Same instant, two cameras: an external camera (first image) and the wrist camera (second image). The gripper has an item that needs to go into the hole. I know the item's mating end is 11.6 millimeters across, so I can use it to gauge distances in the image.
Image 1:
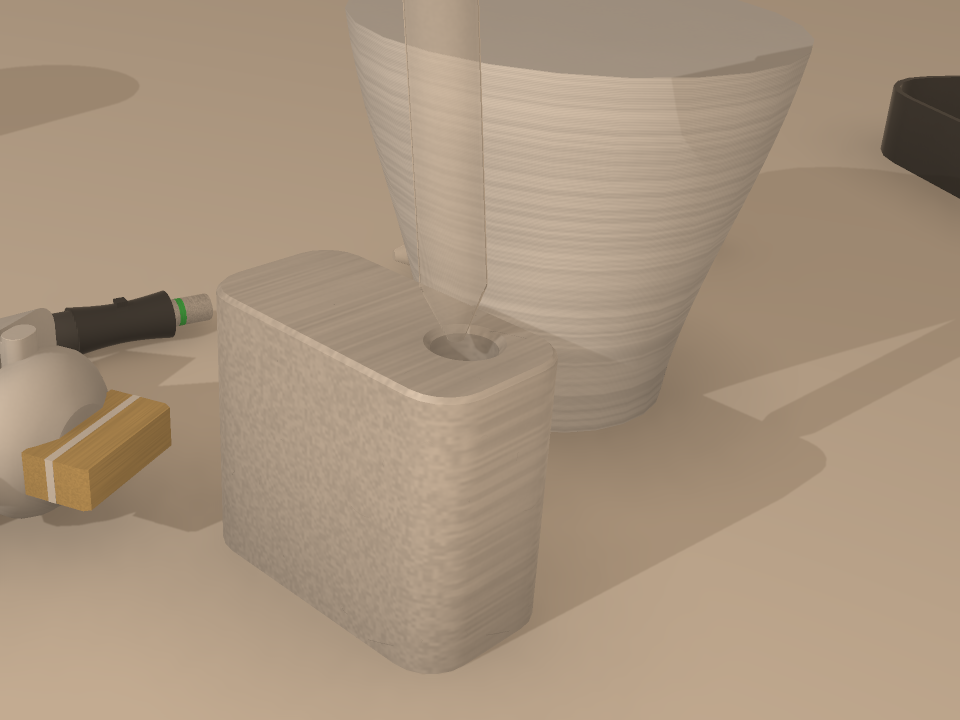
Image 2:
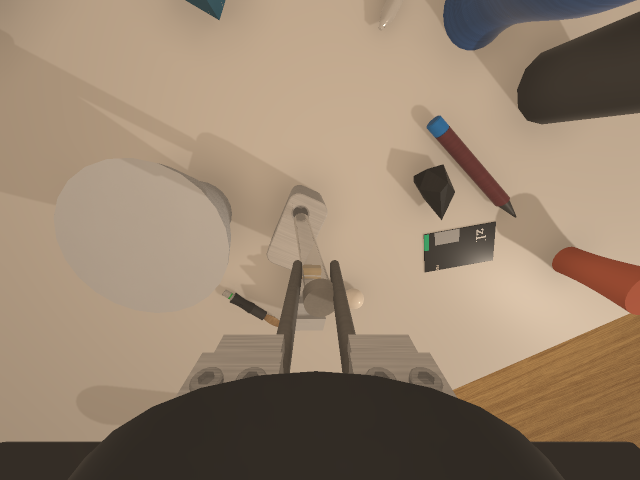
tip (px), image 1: [455, 338]
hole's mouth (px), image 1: [465, 341]
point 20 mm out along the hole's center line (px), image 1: [472, 234]
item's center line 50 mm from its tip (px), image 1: [443, 55]
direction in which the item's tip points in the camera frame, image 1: [0.03, 0.87, 0.50]
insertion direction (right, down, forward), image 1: [-0.06, 0.89, 0.45]
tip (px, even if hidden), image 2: [300, 216]
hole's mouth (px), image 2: [300, 213]
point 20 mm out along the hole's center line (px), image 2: [300, 220]
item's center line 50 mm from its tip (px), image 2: [306, 241]
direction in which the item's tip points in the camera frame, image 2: [-0.14, -0.39, 0.91]
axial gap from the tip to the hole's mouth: 0.3 mm
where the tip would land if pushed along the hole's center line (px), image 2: [300, 216]
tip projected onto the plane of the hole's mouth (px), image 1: [455, 339]
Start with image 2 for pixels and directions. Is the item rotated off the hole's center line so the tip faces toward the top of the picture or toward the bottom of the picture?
up
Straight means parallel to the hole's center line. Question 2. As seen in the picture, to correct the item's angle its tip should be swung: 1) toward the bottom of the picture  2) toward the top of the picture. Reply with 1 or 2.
1
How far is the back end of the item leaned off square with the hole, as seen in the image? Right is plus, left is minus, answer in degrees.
5°
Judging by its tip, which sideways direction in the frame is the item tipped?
Left
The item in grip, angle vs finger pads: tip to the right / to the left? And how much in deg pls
left, 8°
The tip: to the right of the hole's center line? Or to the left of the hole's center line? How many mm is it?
left, 0.1 mm
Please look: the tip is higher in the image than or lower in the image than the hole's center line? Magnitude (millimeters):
lower, 1.7 mm
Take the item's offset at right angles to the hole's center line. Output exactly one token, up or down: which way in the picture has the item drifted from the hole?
down
